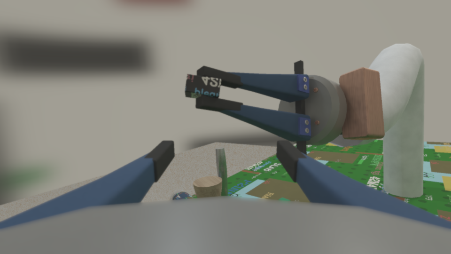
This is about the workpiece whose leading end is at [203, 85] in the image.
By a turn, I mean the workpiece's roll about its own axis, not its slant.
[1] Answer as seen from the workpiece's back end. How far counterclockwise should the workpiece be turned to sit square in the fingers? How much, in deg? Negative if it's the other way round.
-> -5
